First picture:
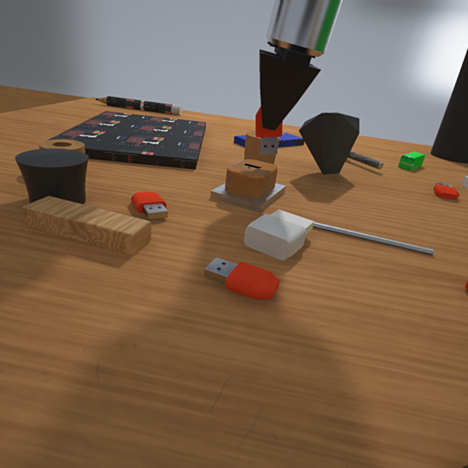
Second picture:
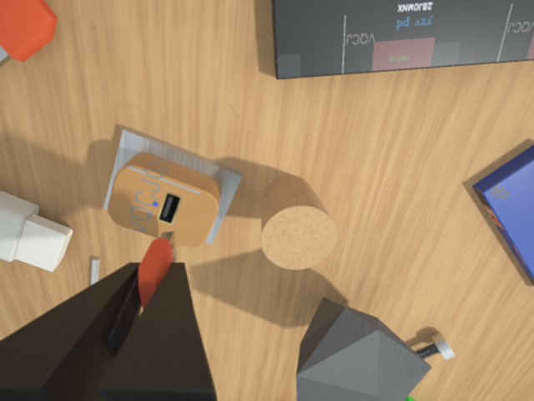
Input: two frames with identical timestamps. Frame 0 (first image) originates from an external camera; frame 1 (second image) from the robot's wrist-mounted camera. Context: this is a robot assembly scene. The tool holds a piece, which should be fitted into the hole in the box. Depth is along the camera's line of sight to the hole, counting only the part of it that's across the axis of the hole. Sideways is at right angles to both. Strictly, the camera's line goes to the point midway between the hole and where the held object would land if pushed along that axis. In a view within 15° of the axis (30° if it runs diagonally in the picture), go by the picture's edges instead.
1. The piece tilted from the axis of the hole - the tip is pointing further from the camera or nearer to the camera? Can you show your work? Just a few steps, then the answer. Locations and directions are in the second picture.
Tip at (169, 245)
30 mm back along its center line: (151, 293)
If it were straight, that would be at (147, 305)
The difference has a component of 12.0 px nearer to the camera
At about 2.55 px/mm, that's 12.0 / 2.55 = 4.7 mm
Its tail end leans asin(4.7 / 30) = 9° that way, so its tip points further from the camera
Answer: further

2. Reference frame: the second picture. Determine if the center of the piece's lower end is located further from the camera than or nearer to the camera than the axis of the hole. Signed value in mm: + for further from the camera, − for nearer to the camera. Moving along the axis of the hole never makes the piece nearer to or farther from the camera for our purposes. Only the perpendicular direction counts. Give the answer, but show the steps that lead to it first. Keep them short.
The second picture: tip at (169, 245), hole at (169, 208)
The first picture: tip at (268, 153), hole at (252, 166)
Let g be the gap along the axis, d the offset away from the second picture's camera, and s the offset to the right in the second picture
s ≈ 5.5 mm
In the second picture it looks 12.8 mm out along the axis: 0.52 g + 0.85 d - 0.03 s = 12.8
In the first picture it looks 10.2 mm out along the axis: 0.96 g - 0.11 d + 0.25 s = 10.2
Solving: g = 10.2 mm, d = 9.0 mm
Answer: +9.0

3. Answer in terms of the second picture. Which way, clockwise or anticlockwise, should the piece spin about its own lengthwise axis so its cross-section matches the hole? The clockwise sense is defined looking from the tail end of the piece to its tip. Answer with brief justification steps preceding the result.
Across its tip, its midline runs from (163, 246) to (175, 245)
Matched to the hole, that would run from (164, 244) to (175, 247)
So it's rolled about 25° anticlockwise
Answer: clockwise
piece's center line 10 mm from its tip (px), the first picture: (268, 139)
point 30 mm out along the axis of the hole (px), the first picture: (258, 124)
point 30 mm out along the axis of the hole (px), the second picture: (147, 255)
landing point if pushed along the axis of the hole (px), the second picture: (175, 231)
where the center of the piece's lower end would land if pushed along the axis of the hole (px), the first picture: (266, 167)

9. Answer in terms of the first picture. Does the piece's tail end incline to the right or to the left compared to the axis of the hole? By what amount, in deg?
9° left

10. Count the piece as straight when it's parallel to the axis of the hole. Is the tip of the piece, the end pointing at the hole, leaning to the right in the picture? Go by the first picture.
Yes

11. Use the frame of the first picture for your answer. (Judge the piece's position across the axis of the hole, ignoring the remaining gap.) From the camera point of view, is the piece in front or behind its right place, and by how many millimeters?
Behind, 1.6 mm
